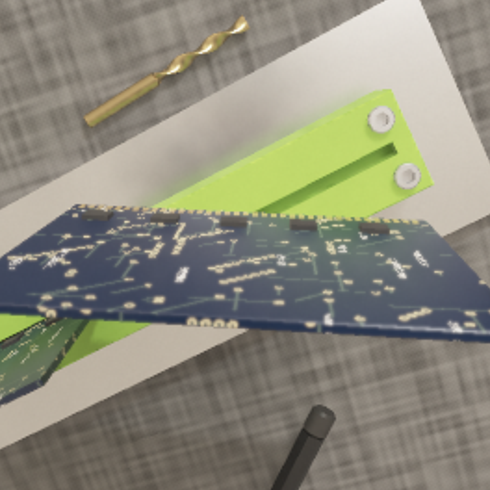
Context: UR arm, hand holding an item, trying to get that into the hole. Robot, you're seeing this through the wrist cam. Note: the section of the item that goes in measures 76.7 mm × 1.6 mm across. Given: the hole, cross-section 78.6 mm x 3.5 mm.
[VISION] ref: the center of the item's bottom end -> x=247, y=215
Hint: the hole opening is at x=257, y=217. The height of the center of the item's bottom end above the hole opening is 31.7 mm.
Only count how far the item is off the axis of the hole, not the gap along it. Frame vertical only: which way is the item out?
Toward the top

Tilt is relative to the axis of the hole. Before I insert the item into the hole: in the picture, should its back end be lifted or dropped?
Lifted

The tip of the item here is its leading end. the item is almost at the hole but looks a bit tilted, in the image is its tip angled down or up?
its tip is angled up.

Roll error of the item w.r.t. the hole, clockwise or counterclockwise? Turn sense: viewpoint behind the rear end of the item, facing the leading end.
Clockwise

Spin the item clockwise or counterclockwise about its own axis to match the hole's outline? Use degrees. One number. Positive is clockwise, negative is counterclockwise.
-30

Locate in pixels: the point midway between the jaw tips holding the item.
x=231, y=281

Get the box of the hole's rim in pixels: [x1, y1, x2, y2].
[126, 141, 398, 288]

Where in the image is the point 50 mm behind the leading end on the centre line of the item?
x=234, y=282

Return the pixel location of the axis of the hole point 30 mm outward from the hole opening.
x=259, y=239

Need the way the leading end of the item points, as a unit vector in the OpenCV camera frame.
[0.09, -0.29, 0.95]

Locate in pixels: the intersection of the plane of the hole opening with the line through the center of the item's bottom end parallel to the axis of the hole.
x=247, y=195

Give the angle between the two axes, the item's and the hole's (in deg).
3 degrees
